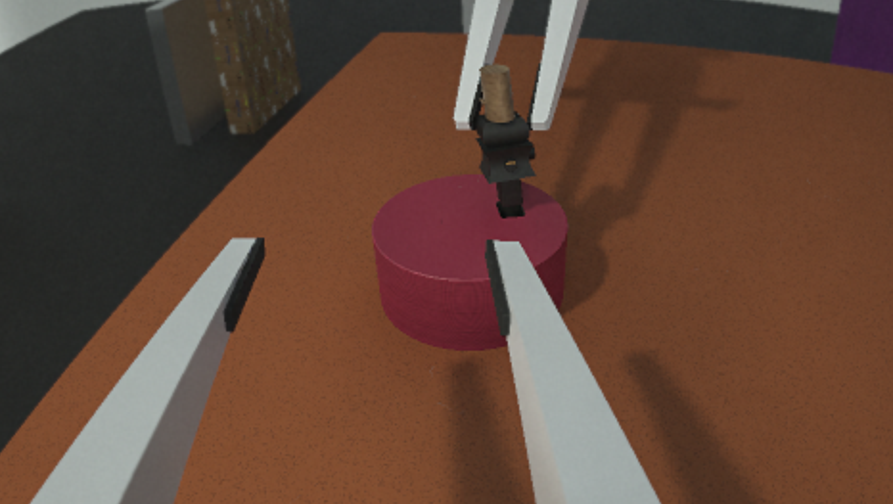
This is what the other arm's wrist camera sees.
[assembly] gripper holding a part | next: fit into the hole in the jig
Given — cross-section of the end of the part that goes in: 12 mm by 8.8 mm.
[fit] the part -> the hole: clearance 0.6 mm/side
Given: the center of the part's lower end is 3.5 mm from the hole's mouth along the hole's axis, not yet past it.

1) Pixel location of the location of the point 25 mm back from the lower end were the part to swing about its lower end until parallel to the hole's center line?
(510, 148)
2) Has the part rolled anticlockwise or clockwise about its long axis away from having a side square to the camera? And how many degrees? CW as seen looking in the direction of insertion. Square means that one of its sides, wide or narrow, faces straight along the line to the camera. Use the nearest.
Unclear from this view: somewhere between 16° clockwise and 15° anticlockwise. A closer look or another angle would help.
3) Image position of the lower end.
(510, 201)
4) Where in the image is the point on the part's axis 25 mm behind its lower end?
(503, 144)
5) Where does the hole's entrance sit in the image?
(510, 208)
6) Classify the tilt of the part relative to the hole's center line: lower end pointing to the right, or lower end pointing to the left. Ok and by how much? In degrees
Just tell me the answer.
right, 6°
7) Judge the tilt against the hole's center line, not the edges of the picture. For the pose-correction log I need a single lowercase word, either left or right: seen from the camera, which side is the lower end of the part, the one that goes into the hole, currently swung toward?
right
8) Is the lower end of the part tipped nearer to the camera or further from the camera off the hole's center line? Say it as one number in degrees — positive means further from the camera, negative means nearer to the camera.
-9
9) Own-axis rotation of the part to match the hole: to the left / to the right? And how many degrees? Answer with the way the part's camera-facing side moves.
Unclear from this view: somewhere between 13° left and 18° right. A closer look or another angle would help.
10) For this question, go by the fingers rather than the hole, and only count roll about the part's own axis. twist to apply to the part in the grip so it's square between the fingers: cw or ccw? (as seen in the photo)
cw
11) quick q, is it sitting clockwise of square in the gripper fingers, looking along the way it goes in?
no
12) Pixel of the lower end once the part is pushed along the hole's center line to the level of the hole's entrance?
(510, 208)
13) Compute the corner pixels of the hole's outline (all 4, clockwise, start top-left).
(496, 201), (519, 199), (525, 215), (501, 217)
